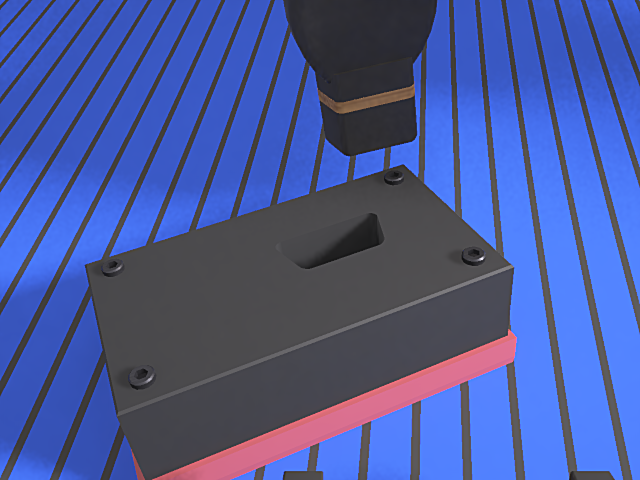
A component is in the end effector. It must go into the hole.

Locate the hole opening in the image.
(334,241)
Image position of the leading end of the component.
(375,139)
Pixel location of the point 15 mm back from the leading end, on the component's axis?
(369,80)
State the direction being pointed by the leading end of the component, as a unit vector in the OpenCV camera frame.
[0.15, 0.78, 0.61]
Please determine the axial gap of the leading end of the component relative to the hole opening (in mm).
6.5
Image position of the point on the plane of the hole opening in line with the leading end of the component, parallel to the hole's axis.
(377,163)
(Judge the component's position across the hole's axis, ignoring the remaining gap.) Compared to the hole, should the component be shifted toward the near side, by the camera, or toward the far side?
Toward the near side, 29.7 mm.
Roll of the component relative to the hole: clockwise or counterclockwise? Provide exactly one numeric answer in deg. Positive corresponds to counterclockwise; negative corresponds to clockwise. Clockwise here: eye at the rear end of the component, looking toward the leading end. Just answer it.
-10.8
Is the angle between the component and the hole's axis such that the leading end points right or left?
Right
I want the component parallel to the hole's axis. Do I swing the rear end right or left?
Right
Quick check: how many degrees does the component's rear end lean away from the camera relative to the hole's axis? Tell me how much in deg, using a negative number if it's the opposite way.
-0.8
